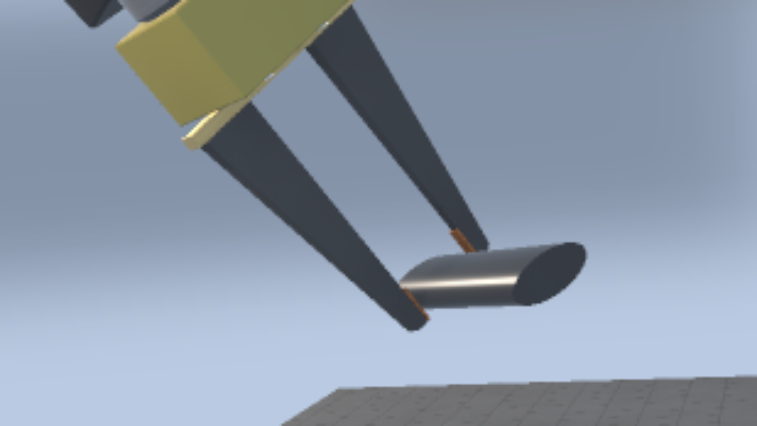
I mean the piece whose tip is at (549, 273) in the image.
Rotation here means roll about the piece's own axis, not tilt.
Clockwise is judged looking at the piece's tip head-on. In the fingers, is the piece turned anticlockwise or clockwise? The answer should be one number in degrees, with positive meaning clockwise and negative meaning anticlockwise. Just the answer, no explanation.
+10.6
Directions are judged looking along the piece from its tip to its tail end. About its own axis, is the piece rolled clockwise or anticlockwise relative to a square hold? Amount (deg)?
Clockwise, 10.6 degrees
